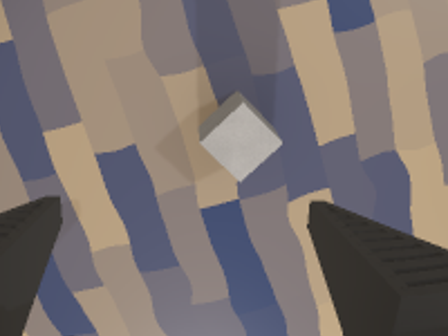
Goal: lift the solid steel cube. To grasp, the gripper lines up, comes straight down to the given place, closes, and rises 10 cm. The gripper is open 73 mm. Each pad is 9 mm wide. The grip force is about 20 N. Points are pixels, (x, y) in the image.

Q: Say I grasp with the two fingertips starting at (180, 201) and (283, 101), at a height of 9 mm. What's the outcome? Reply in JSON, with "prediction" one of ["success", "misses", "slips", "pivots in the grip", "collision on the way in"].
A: {"prediction": "success"}
